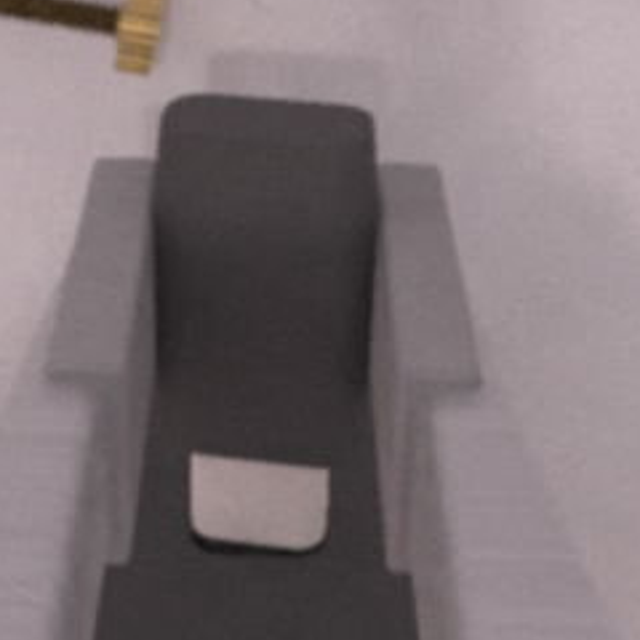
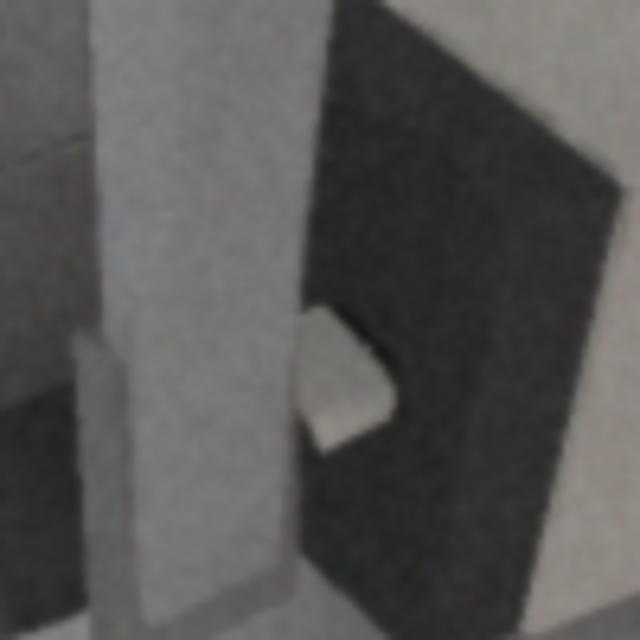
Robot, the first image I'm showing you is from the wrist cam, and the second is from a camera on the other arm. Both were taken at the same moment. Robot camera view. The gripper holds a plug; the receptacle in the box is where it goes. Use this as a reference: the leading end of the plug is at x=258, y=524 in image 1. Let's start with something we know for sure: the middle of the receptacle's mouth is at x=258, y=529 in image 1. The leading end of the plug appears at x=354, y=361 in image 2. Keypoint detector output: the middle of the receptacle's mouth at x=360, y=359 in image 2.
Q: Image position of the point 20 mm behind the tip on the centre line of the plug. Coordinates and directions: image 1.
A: x=262, y=337
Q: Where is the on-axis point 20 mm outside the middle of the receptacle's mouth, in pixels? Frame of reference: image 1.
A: x=261, y=366
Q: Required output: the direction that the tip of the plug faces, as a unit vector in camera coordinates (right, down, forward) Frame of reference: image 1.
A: [-0.01, 0.89, 0.45]
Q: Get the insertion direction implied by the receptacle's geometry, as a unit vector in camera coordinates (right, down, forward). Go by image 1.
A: [0.00, 0.81, 0.59]
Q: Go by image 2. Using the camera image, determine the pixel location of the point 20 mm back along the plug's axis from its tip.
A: x=164, y=452
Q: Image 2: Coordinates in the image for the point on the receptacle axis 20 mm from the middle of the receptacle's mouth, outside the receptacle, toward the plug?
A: x=173, y=420
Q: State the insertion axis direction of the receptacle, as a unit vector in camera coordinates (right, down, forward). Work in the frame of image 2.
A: [0.75, -0.21, 0.62]
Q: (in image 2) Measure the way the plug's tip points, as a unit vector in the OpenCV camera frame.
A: [0.77, -0.34, 0.53]
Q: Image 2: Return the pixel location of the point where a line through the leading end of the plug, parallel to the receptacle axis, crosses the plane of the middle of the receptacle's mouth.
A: x=360, y=359
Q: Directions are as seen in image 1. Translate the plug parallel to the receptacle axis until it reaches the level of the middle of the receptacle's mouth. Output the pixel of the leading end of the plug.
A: x=258, y=529
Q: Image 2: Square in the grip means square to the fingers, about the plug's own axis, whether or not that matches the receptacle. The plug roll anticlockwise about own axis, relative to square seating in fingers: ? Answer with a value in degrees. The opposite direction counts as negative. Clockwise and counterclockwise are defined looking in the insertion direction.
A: -9.2
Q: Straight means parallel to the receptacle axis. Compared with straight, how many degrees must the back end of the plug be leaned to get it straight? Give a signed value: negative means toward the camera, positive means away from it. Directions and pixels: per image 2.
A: -6.7°
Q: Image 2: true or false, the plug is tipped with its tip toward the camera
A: true
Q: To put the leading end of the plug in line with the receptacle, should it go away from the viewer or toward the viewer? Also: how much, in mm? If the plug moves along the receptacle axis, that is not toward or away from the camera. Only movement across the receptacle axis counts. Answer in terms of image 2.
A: 0.0 mm
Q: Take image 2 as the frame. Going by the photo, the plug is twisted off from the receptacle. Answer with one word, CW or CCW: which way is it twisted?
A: CW
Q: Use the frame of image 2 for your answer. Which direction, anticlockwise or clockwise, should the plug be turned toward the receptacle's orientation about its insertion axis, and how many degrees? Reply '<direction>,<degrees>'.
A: anticlockwise,9.2
